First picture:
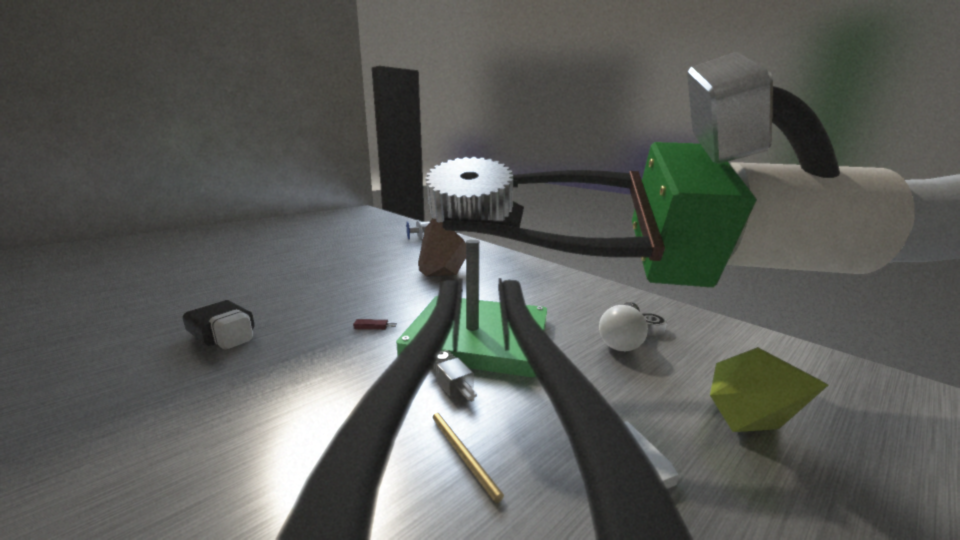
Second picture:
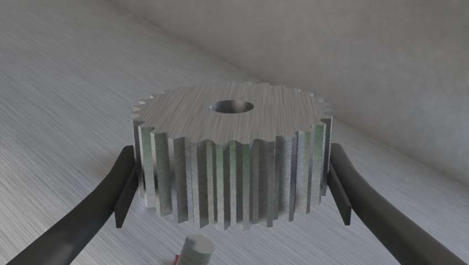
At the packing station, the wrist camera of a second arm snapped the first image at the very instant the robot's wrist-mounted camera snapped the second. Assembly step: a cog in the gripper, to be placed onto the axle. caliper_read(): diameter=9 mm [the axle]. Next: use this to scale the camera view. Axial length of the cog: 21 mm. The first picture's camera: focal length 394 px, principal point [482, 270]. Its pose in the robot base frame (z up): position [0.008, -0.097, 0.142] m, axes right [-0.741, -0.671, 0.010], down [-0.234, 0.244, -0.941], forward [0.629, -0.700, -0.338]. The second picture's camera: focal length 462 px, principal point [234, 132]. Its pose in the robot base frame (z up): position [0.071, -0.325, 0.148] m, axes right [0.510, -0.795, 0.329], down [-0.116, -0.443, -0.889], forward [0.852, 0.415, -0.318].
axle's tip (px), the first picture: [472, 241]
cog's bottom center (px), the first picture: [470, 206]
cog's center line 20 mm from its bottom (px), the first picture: [469, 177]
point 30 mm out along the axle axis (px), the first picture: [472, 194]
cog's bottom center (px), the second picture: [232, 178]
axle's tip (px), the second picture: [200, 243]
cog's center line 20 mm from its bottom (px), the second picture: [232, 110]
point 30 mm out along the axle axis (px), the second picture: [234, 153]
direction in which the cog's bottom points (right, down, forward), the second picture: [0.01, 0.93, 0.36]
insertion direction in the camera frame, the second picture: [-0.33, 0.89, 0.32]
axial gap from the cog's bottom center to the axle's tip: 21.9 mm
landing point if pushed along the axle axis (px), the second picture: [208, 242]
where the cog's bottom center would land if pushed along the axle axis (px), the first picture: [470, 240]
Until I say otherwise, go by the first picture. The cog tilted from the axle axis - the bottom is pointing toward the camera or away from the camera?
away
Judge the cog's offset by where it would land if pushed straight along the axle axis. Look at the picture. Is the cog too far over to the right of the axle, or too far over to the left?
left
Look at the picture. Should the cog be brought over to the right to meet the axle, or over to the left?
right
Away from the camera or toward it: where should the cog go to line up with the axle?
Toward it
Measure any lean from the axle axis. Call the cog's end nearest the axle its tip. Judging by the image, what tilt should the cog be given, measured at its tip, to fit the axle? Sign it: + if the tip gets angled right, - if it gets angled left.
-2.4°
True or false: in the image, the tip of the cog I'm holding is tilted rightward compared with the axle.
True
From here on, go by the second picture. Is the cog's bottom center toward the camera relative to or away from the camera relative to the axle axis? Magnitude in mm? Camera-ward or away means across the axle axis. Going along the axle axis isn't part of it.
away, 2.0 mm
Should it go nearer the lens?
Yes
